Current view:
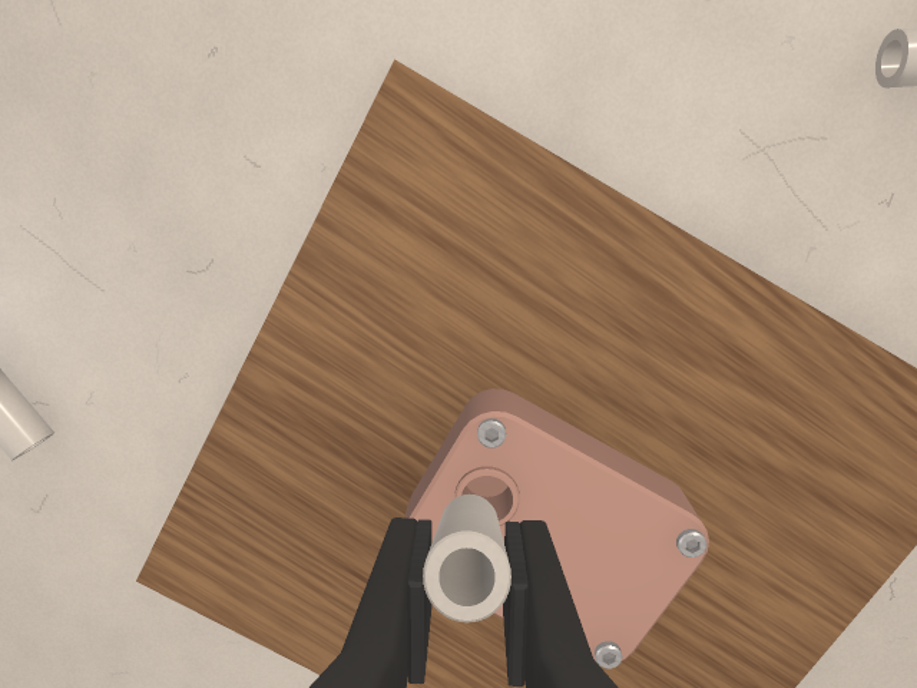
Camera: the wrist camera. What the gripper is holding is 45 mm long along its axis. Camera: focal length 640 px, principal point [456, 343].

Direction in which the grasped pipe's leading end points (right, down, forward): [0.03, 0.13, 0.99]
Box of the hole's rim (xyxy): [461, 476, 512, 523]
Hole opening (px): [487, 499]
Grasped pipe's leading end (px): [469, 523]
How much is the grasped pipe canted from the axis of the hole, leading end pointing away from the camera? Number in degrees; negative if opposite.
21
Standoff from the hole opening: 14.8 mm
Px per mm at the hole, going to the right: 4.6
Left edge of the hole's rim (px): [461, 498]
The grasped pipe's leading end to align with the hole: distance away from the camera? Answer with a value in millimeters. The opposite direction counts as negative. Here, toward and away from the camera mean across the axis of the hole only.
2.4
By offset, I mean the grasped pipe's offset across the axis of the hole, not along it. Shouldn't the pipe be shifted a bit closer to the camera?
No
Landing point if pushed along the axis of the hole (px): [471, 488]
